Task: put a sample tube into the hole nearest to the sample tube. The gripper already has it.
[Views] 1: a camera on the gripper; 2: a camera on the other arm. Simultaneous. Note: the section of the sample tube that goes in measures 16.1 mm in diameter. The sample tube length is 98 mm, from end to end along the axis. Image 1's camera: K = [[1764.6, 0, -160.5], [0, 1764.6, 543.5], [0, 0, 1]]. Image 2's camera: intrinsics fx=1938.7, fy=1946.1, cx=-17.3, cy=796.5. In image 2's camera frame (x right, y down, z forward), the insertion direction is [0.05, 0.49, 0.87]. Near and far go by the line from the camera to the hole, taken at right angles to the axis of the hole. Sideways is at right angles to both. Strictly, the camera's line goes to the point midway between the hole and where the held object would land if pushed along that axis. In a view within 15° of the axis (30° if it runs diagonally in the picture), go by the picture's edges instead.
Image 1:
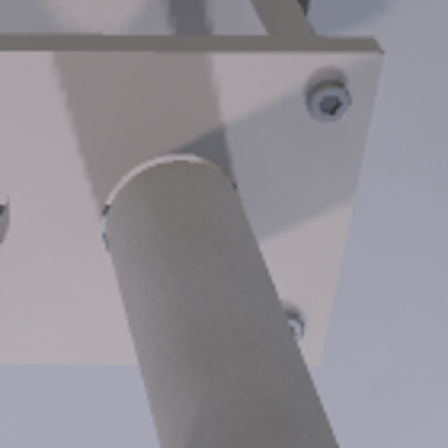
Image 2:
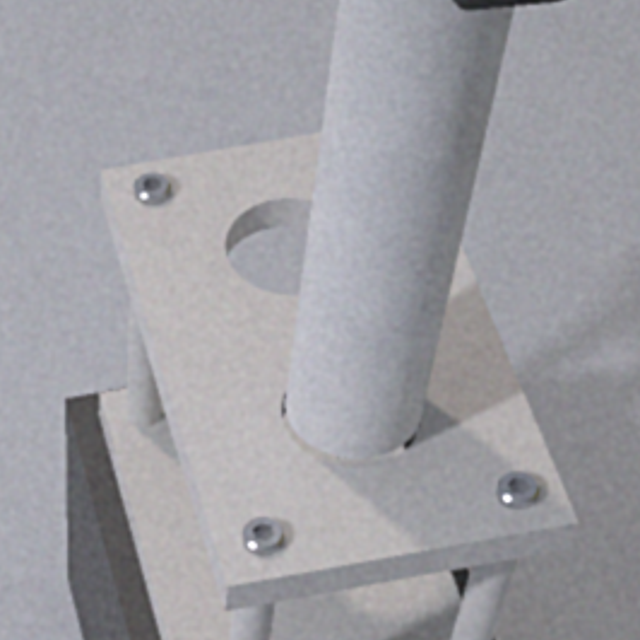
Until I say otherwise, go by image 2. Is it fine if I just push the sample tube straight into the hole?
Yes. It's lined up and straight, so push it straight in.
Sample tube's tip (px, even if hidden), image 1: (172, 218)
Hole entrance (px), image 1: (171, 219)
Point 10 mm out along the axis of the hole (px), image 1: (185, 259)
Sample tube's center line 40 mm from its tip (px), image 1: (232, 404)
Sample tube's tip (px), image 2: (352, 411)
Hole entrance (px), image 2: (351, 412)
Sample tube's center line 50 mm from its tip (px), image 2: (414, 67)
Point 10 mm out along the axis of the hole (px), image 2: (361, 354)
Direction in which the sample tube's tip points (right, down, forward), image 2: [0.05, 0.49, 0.87]
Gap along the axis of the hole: 0.2 mm
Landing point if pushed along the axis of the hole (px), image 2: (352, 412)
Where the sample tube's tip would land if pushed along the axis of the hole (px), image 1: (171, 218)
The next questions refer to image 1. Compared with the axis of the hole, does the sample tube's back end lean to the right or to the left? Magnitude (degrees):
0 degrees
